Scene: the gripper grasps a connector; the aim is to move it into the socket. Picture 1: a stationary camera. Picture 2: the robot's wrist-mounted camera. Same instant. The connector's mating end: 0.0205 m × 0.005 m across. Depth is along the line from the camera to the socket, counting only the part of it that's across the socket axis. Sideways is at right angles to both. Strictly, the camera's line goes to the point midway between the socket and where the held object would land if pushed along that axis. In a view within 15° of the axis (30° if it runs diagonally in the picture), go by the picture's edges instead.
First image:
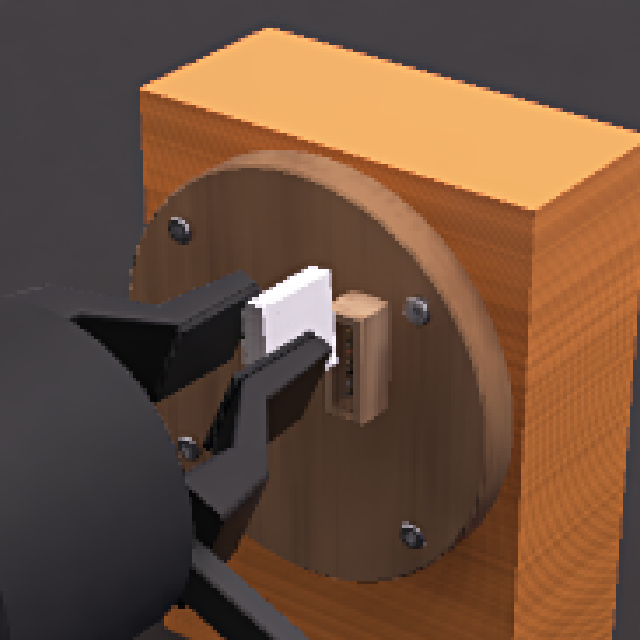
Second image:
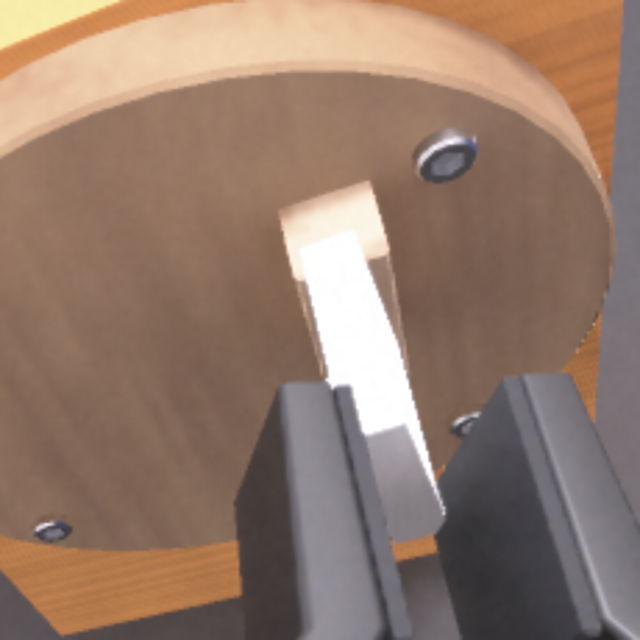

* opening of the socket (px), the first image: x=342, y=367
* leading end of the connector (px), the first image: x=324, y=314
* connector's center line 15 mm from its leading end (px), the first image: x=280, y=340
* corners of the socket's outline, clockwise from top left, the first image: x=332, y=320, x=353, y=327, x=352, y=413, x=332, y=406
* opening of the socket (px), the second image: x=356, y=332
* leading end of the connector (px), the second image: x=351, y=298
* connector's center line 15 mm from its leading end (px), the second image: x=382, y=419
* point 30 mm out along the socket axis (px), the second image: x=417, y=563
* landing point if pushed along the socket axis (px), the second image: x=338, y=251
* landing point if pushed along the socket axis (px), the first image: x=343, y=303
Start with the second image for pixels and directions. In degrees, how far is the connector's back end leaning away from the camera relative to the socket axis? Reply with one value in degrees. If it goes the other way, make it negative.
-1.1
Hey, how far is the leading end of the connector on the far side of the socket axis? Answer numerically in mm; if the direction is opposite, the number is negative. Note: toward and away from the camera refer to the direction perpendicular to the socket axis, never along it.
-15.2
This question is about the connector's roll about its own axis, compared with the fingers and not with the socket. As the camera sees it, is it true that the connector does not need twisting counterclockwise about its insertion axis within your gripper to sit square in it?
Yes
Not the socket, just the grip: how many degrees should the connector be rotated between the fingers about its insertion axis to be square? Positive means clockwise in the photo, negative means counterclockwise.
29.2°
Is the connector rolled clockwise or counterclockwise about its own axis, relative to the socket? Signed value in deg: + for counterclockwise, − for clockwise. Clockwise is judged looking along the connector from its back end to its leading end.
5.8
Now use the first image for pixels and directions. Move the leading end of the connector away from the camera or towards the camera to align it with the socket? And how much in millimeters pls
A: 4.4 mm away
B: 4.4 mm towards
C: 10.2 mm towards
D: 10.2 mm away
D
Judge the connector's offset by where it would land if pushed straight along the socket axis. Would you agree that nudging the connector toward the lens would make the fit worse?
Yes
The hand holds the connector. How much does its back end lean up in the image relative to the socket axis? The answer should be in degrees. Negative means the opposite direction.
1.1
